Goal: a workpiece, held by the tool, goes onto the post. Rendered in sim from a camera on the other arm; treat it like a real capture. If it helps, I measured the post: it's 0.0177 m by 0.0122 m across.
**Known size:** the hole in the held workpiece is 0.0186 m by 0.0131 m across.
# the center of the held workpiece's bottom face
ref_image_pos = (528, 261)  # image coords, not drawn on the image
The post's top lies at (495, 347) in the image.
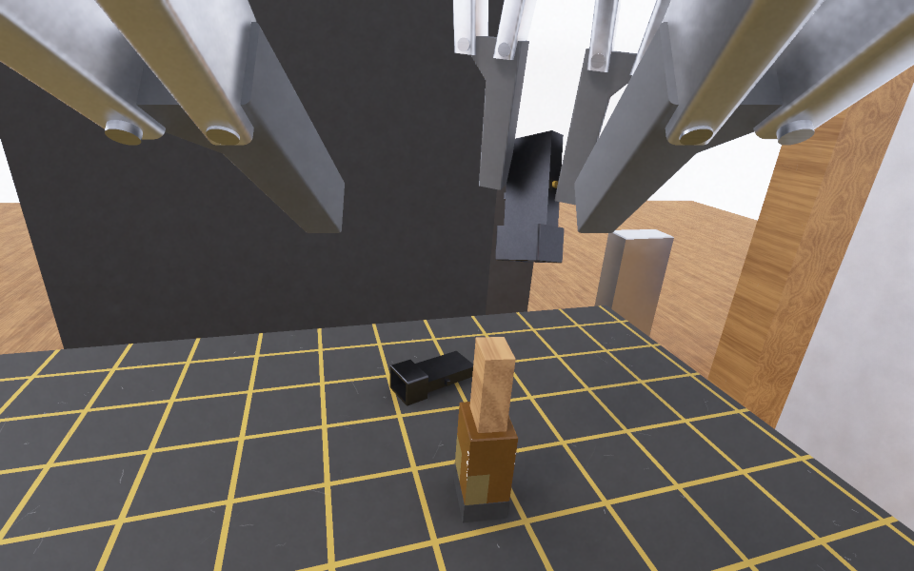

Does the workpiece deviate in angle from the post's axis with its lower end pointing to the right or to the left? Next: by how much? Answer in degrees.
3° right
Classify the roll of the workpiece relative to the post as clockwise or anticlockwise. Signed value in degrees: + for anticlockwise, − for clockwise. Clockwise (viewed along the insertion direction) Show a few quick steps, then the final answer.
Across its lower end, its midline runs from (507, 260) to (551, 262)
Matched to the post, that would run from (519, 261) to (538, 261)
So it's rolled about 32° anticlockwise
Final answer: 32
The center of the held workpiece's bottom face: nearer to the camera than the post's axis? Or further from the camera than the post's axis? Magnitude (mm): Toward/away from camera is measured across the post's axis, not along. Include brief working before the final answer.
Lower end at (528, 261), post at (495, 347)
Gap along the axis ≈ 32.0 mm
Pushed straight on, it lands at (519, 330)
Its miss has a component of 20.7 px further from the camera
Scale that way ≈ 1.14 px/mm
Offset = 20.7 / 1.14 = 18.2 mm
Final answer: 18.2 mm further
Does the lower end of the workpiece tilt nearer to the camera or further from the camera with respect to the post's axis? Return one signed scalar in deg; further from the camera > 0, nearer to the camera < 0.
-20
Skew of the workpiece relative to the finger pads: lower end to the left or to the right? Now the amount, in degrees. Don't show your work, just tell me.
11° right
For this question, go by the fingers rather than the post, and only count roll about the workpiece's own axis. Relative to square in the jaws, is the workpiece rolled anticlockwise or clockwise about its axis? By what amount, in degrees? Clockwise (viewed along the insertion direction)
32° clockwise
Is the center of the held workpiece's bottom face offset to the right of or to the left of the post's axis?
right
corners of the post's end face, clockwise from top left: (475, 337), (503, 336), (515, 358), (485, 360)
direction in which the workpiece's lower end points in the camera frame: [-0.05, 1.00, 0.03]
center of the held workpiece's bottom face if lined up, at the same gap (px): (502, 274)
